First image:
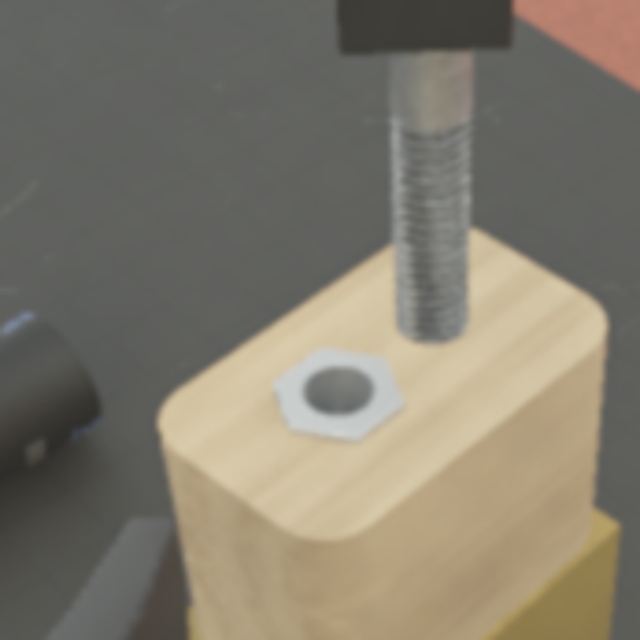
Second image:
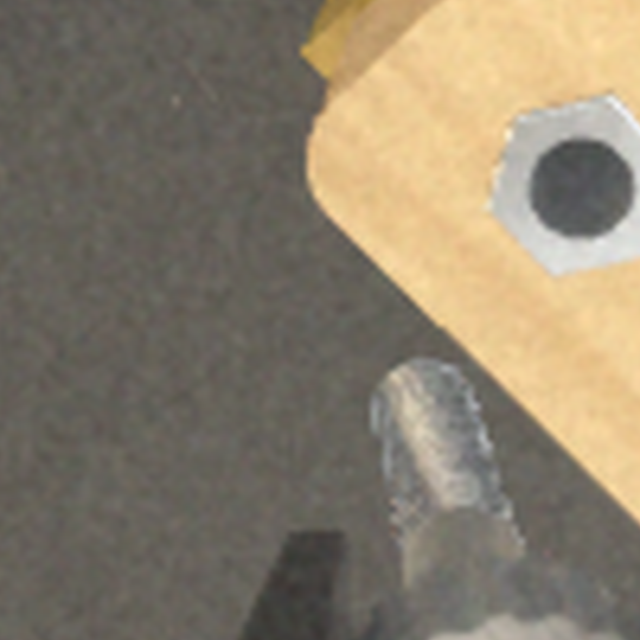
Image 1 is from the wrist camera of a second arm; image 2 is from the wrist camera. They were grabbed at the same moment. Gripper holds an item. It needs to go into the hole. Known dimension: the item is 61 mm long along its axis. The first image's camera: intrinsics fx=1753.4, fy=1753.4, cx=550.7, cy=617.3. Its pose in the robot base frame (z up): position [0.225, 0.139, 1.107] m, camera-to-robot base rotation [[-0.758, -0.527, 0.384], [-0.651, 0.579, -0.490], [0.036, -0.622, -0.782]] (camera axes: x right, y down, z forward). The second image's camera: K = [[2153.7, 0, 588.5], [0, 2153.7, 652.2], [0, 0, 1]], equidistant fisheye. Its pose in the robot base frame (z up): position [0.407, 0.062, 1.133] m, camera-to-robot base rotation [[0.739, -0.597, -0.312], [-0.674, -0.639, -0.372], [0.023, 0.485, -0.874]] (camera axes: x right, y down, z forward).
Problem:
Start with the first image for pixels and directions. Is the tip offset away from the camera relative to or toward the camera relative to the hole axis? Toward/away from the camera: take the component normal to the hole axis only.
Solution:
toward

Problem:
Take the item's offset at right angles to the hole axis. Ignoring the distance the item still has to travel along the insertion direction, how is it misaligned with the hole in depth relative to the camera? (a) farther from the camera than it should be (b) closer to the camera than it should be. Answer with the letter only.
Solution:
b

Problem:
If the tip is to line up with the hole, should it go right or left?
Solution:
left

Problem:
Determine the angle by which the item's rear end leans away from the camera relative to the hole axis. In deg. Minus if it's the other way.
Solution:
9

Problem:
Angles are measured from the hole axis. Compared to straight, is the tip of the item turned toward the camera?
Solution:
Yes
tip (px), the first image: [432, 326]
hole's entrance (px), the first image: [338, 390]
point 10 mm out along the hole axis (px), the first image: [334, 340]
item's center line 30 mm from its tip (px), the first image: [431, 117]
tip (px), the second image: [421, 406]
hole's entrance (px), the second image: [581, 189]
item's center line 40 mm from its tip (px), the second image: [476, 615]
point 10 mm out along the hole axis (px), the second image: [584, 218]
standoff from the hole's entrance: 25.6 mm
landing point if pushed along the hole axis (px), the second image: [433, 312]
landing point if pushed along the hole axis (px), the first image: [435, 459]

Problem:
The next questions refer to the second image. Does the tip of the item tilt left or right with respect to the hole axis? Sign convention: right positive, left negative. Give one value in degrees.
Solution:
-9

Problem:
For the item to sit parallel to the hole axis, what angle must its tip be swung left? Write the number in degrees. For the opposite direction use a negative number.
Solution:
-9
